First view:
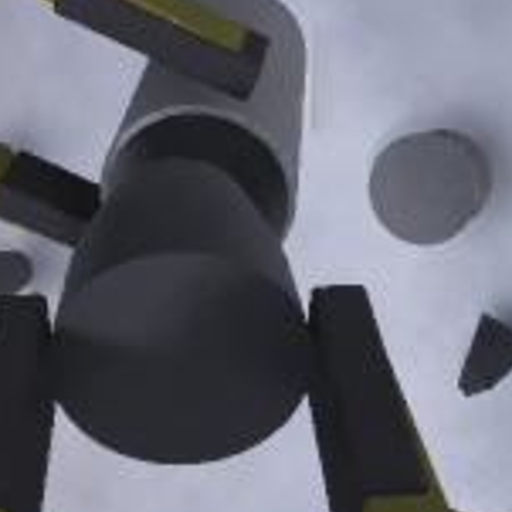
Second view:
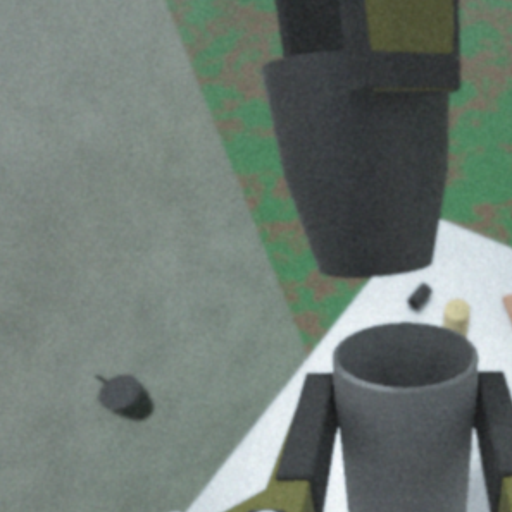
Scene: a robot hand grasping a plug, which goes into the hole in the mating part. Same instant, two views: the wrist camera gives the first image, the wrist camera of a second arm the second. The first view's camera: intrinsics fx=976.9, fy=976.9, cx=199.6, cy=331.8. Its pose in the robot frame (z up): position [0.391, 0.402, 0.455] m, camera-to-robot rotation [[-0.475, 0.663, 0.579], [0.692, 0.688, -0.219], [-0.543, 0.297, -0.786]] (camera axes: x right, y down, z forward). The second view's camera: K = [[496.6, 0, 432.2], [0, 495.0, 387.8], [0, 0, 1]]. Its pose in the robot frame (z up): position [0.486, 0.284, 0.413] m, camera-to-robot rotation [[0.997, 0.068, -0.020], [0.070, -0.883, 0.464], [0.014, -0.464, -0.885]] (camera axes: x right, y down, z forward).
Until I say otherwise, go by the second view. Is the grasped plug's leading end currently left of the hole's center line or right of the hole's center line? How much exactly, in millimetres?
left, 6.2 mm
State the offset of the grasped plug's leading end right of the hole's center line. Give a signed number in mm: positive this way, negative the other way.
-6.2
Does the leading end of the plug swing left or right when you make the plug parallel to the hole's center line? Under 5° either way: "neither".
neither
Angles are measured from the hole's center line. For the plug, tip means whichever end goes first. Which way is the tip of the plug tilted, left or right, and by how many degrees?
Right, 3.4 degrees
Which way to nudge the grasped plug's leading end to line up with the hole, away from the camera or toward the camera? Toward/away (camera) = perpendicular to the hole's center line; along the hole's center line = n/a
away
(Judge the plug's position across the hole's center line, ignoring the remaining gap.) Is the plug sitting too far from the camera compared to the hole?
No
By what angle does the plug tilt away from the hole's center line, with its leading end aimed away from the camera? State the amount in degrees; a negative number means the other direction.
-7.7
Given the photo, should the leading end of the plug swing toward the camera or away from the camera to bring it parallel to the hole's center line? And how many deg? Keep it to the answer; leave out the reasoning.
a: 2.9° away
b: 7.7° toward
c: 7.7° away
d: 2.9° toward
c
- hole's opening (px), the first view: (197, 199)
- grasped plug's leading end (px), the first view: (177, 228)
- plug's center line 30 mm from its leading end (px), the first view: (180, 341)
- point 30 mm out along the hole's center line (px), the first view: (174, 291)
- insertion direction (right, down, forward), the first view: [0.11, -0.58, 0.81]
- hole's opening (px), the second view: (405, 351)
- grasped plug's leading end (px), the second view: (376, 265)
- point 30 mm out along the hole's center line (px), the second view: (404, 226)
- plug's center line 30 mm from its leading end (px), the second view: (360, 103)
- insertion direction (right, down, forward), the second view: [-0.02, 0.84, 0.54]
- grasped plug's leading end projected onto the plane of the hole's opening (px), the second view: (380, 358)
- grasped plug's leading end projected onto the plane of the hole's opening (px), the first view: (194, 165)
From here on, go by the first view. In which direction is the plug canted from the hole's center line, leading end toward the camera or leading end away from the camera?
away
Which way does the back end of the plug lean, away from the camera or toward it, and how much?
Toward the camera, 2.3 degrees.
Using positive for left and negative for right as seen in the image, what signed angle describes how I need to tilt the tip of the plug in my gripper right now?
-8.1°
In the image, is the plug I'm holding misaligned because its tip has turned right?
No
